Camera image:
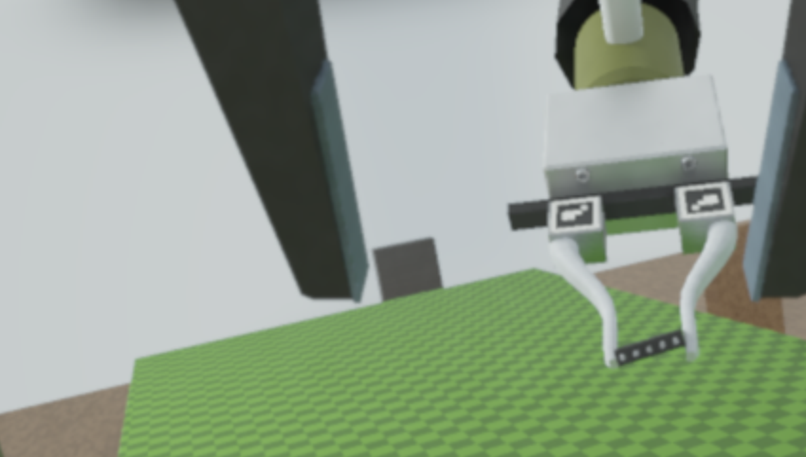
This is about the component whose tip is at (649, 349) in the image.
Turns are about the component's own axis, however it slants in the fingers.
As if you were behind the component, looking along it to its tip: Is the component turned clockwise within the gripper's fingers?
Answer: Yes
